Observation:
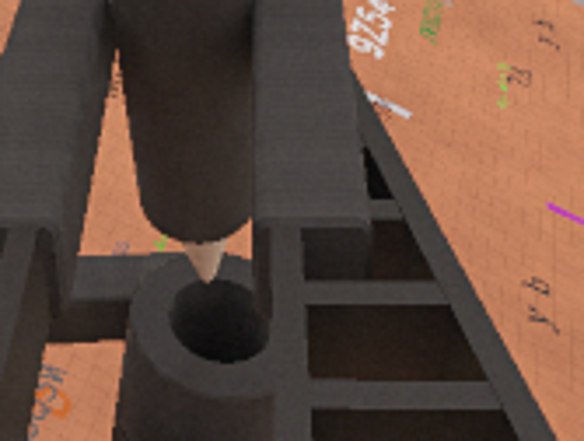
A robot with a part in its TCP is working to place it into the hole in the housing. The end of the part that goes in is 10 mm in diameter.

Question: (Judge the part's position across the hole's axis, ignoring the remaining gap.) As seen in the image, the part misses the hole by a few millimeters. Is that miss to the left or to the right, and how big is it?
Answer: To the left, 3 mm
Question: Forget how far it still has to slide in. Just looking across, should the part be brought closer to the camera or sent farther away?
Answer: farther away
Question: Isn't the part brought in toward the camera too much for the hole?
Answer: Yes
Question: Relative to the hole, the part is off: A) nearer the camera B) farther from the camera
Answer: A
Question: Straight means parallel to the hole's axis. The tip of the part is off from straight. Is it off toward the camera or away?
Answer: away
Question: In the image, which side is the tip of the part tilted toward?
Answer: Right
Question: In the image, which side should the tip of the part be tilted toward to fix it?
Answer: Left
